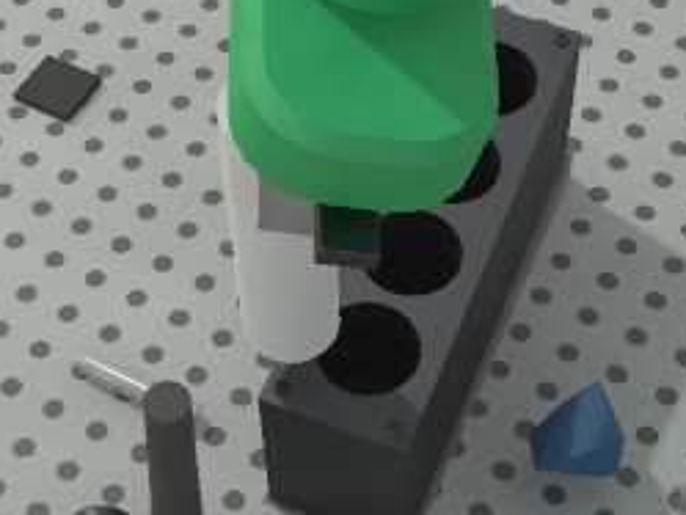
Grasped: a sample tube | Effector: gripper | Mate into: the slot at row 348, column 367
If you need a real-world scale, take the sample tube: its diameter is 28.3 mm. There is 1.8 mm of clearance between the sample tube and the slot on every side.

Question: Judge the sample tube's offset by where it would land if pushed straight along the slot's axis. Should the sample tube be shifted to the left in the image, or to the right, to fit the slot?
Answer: It should be shifted to the right.
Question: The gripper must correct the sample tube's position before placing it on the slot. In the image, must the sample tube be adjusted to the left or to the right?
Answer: To the right
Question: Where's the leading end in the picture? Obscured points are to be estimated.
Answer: [291, 321]
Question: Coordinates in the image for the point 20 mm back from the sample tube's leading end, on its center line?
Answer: [288, 286]
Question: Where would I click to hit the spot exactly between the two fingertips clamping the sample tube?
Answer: [286, 180]
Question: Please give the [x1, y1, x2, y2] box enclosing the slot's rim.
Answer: [314, 302, 421, 395]
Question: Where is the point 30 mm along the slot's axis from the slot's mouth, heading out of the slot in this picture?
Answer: [367, 296]
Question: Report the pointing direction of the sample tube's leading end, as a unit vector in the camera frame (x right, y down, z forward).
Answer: [0.09, 0.61, 0.79]
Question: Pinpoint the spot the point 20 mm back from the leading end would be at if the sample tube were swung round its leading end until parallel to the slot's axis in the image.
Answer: [288, 286]
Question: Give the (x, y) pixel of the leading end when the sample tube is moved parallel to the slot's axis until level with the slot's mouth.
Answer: [293, 350]
